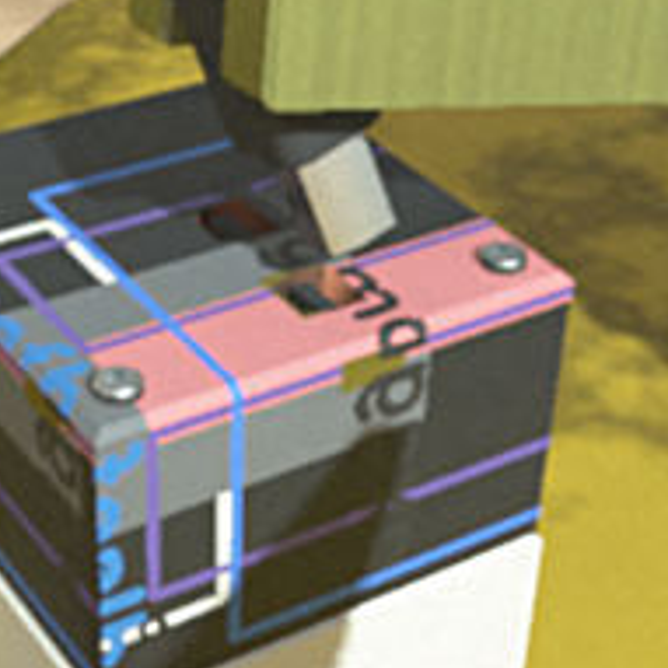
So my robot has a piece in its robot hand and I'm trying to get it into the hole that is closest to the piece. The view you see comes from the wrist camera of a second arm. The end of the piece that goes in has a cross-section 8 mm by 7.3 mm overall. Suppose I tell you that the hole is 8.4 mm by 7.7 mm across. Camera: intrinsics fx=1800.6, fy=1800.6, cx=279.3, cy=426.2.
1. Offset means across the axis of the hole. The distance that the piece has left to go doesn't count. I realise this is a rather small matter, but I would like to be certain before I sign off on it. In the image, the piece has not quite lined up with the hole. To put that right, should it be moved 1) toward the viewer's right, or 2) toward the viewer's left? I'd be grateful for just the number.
2
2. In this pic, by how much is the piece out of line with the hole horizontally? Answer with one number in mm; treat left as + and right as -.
-2.8 mm
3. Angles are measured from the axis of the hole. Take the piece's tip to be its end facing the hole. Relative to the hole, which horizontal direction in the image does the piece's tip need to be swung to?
Left
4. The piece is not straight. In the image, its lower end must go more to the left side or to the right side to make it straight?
left
